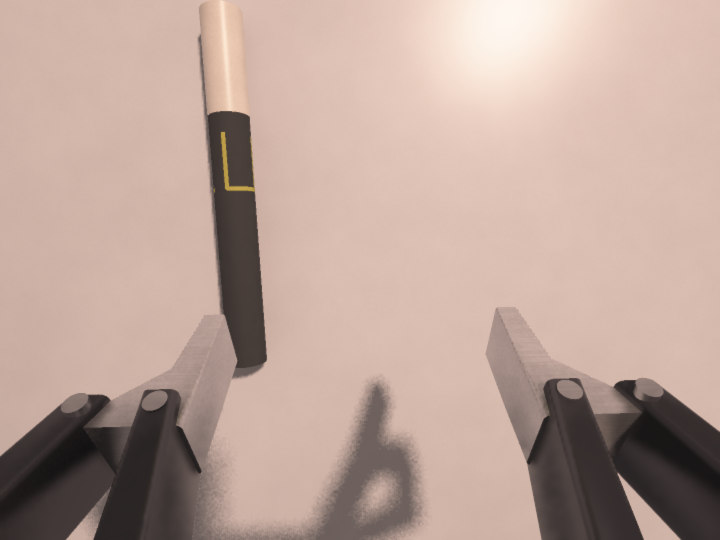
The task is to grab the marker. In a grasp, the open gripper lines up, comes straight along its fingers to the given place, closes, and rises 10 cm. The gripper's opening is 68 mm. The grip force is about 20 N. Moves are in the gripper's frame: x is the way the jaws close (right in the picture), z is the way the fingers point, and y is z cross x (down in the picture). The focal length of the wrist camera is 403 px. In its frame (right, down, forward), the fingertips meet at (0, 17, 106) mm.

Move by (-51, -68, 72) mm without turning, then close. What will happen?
The fingers miss it, and close on air.

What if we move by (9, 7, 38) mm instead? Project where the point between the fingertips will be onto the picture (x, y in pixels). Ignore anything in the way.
(386, 273)

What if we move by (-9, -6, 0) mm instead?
(326, 317)
